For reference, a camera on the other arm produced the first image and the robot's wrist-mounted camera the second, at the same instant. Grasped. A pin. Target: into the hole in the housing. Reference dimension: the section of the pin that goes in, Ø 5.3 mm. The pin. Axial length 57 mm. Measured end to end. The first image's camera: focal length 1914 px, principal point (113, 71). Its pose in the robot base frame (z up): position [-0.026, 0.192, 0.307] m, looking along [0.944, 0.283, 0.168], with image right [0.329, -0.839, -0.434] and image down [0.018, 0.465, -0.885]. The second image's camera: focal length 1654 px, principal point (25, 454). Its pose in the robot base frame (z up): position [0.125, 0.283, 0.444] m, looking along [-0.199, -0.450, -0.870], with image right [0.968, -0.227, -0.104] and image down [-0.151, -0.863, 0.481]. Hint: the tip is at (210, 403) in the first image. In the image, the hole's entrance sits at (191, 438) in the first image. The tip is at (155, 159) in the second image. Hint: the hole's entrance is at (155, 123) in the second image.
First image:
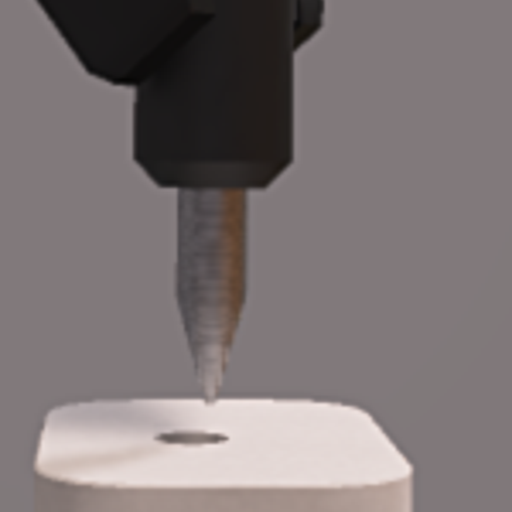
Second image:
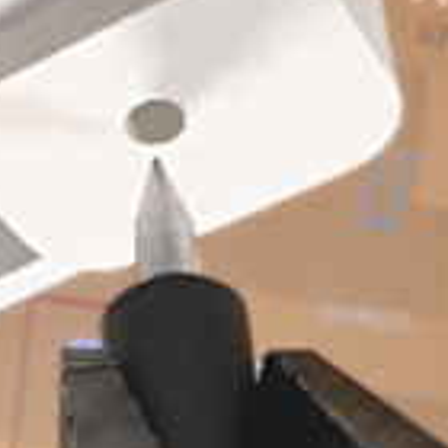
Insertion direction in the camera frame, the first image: [0.00, 1.00, -0.02]
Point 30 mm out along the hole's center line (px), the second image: (177, 403)
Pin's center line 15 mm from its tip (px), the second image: (170, 293)
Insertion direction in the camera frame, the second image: [-0.01, -0.82, 0.57]
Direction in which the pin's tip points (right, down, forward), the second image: [-0.04, -0.82, 0.57]
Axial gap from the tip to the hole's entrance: 2.7 mm
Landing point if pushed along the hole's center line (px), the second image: (154, 136)
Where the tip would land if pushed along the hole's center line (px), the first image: (210, 440)

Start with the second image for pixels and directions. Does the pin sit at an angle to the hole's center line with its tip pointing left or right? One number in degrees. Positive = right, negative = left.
-1

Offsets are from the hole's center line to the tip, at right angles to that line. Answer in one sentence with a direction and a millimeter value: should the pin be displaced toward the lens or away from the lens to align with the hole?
It should be displaced 1.6 mm toward the lens.

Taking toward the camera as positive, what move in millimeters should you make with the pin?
1.6 mm

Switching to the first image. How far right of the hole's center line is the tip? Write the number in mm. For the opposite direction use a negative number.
1.4

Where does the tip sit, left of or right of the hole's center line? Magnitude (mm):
1.4 mm right
